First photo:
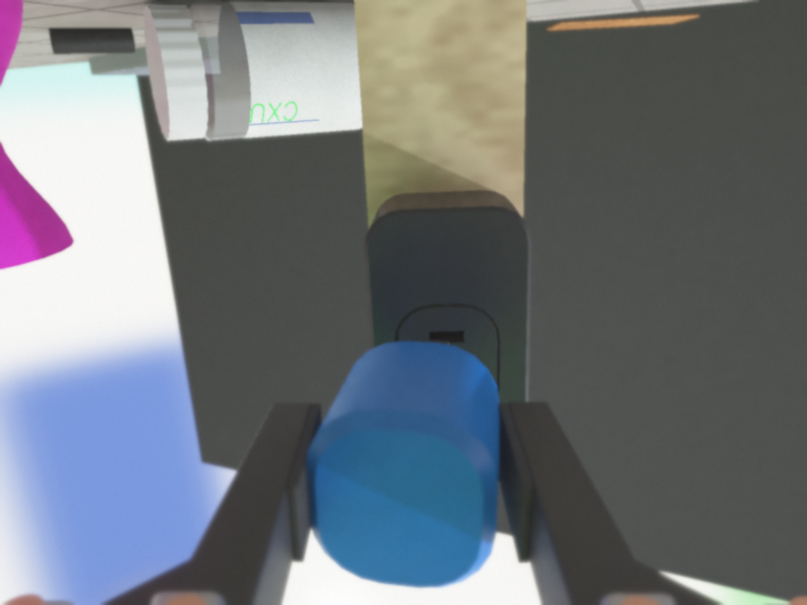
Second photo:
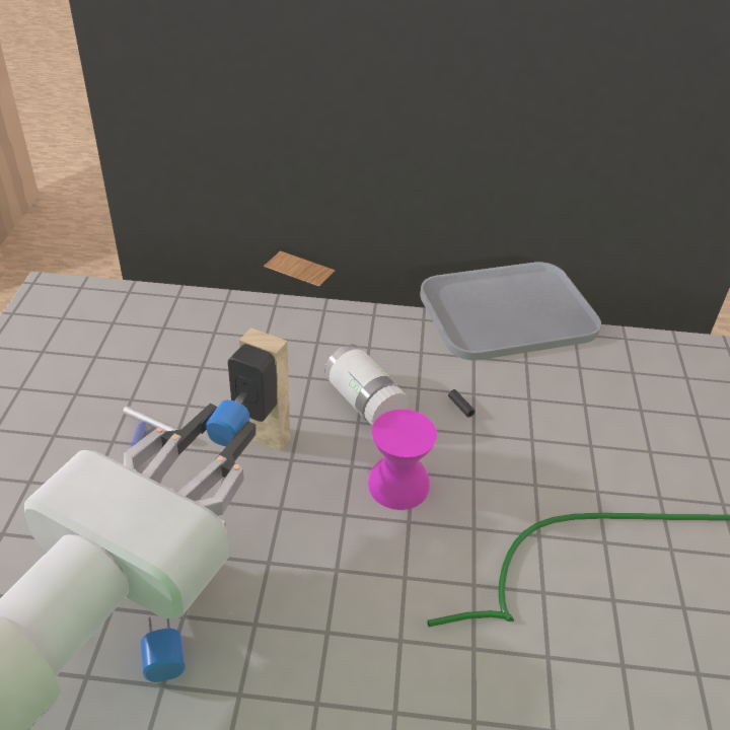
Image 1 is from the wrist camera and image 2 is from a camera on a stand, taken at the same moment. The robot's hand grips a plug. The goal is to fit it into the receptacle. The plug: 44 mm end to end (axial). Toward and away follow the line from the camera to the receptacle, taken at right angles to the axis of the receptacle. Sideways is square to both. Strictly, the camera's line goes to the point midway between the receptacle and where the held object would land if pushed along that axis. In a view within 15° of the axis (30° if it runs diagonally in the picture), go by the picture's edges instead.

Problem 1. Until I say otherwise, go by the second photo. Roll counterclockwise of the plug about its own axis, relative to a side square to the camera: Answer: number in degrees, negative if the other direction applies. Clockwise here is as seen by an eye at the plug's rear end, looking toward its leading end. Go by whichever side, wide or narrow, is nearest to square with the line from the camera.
24

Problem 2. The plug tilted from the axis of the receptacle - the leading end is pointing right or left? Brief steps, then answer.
Leading end at (245, 398)
30 mm back along its center line: (228, 422)
If it were straight, that would be at (225, 421)
The difference has a component of 3.6 px right
At about 1.25 px/mm, that's 3.6 / 1.25 = 2.9 mm
Its rear end leans asin(2.9 / 30) = 6° that way, so its leading end points left
Final answer: Left

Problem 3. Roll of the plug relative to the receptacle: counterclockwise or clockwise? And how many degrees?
Clockwise, 2°
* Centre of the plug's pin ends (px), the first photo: (432, 372)
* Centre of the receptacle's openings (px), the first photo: (447, 364)
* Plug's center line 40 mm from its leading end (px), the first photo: (402, 492)
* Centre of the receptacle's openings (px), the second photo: (246, 390)
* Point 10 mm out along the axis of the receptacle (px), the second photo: (240, 397)
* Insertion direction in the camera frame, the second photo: [0.44, -0.58, 0.68]
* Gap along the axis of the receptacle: 7.2 mm
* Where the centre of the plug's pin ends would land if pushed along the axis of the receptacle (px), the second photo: (249, 392)
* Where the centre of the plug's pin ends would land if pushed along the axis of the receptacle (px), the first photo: (432, 357)
